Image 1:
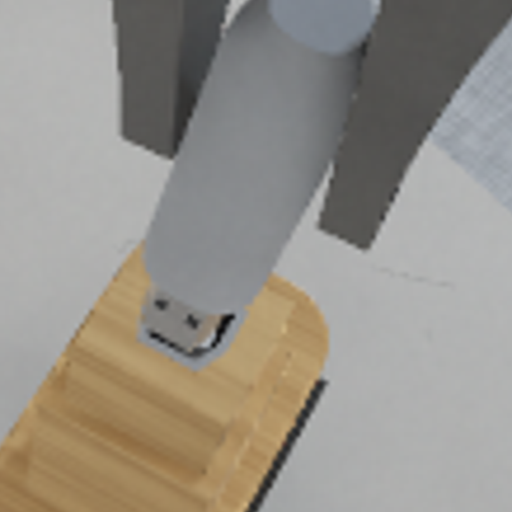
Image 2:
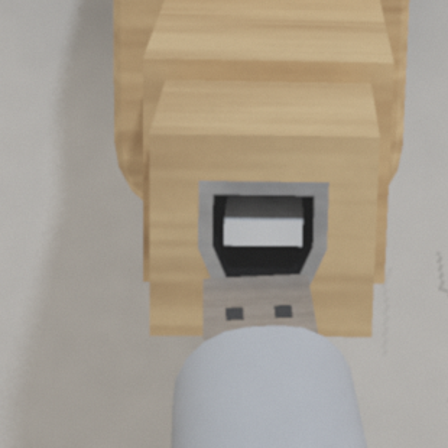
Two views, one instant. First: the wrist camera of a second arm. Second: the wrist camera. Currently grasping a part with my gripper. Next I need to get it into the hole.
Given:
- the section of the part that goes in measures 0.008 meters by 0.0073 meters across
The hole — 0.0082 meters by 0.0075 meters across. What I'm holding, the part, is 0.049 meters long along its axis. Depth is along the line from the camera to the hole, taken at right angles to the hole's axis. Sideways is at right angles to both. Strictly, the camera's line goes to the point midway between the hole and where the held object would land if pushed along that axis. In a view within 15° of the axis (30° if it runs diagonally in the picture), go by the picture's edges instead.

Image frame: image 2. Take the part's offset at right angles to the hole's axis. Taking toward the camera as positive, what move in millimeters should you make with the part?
3.4 mm
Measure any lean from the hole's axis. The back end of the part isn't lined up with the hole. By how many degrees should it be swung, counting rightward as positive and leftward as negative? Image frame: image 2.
-5°
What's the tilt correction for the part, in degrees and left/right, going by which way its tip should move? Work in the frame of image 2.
5° right
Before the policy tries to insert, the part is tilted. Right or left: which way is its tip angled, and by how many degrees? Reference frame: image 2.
Left, 5 degrees
